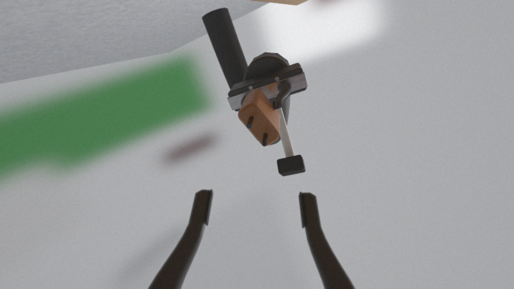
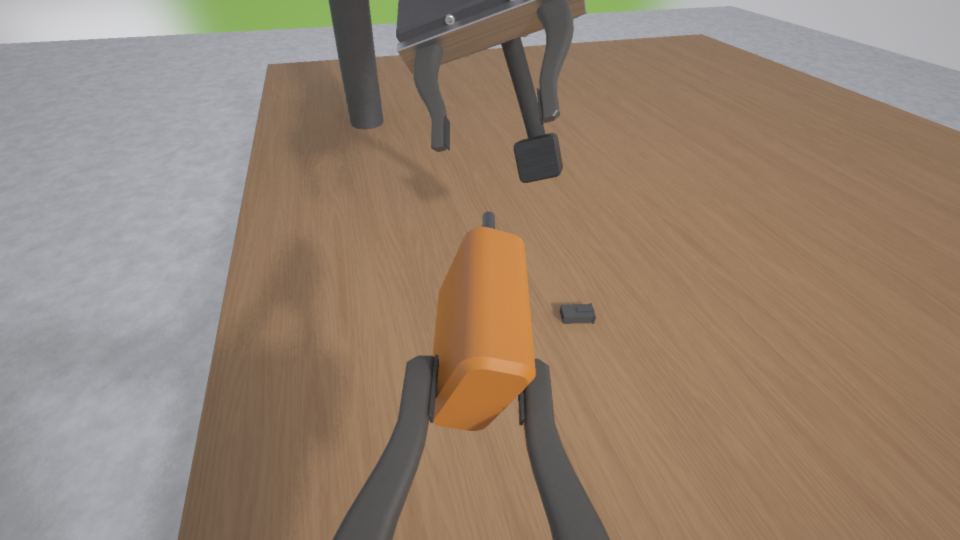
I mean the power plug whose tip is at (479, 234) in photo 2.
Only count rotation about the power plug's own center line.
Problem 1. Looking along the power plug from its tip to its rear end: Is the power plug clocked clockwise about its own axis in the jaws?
No
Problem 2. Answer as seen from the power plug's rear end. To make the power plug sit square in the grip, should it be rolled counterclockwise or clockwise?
Counterclockwise
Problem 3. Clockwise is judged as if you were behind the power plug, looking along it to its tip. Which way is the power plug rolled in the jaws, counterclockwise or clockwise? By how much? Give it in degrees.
Clockwise, 19 degrees
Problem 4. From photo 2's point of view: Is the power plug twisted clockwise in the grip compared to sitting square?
Yes
